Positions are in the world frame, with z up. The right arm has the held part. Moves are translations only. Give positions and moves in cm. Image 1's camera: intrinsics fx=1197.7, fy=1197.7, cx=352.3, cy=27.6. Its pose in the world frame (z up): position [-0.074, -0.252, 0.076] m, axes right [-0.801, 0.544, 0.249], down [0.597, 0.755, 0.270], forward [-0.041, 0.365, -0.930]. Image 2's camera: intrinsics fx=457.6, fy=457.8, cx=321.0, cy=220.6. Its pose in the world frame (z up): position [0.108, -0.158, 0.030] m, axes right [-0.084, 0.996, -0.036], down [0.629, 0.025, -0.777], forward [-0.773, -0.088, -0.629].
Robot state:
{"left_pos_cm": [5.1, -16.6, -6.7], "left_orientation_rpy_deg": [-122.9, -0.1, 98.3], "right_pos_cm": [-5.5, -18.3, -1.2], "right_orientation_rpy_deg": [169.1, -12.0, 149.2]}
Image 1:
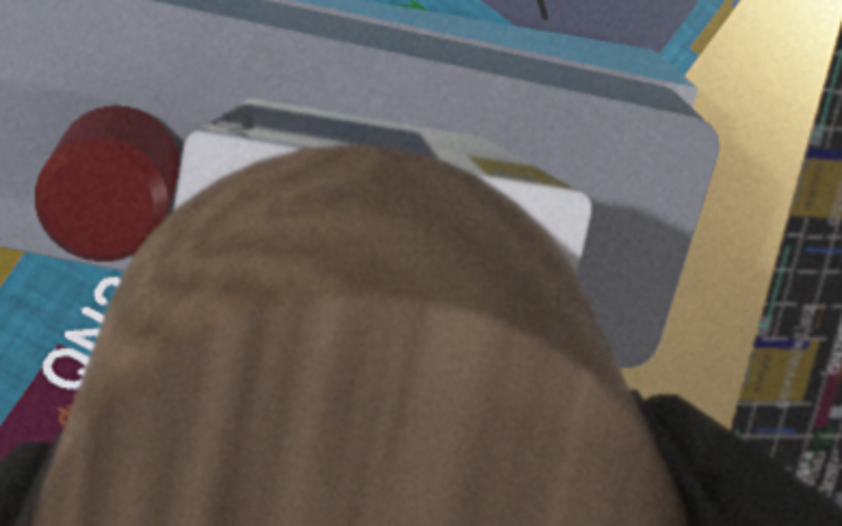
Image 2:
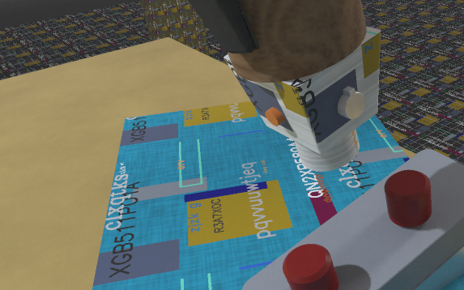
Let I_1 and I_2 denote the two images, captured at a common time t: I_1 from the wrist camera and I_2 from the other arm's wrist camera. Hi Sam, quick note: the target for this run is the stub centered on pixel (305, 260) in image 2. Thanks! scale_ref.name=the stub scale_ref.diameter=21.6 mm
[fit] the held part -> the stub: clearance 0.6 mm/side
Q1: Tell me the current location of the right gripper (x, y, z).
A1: [-5.5, -18.3, -1.2]

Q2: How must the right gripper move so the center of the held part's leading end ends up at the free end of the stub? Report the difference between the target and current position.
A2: [3.2, -0.9, -3.5]

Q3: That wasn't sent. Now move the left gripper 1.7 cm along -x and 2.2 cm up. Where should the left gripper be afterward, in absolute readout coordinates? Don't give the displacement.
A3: [3.4, -16.6, -4.5]
